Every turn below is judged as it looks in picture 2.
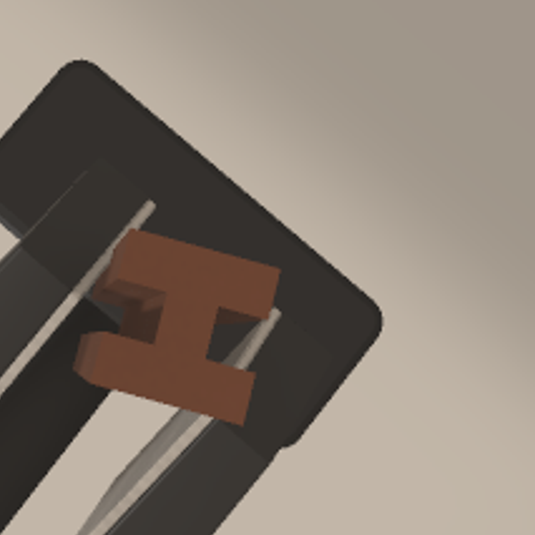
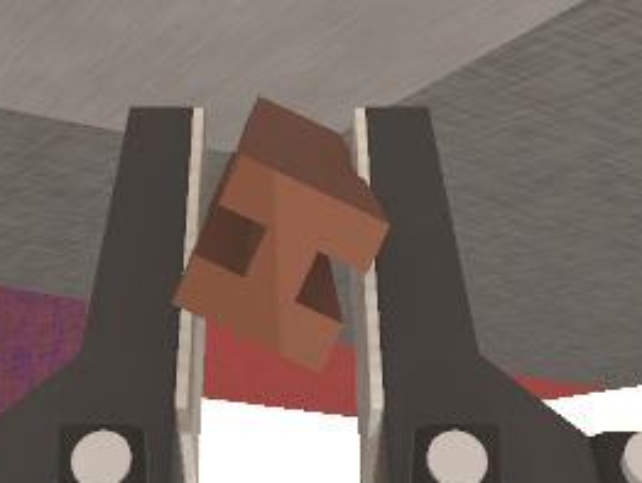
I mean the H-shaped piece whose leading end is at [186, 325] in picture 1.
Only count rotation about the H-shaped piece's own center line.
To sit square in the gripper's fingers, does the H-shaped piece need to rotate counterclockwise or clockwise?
Counterclockwise
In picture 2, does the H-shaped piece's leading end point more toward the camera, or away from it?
Away
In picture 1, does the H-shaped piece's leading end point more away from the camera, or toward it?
Toward
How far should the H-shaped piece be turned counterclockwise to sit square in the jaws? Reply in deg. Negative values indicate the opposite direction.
25
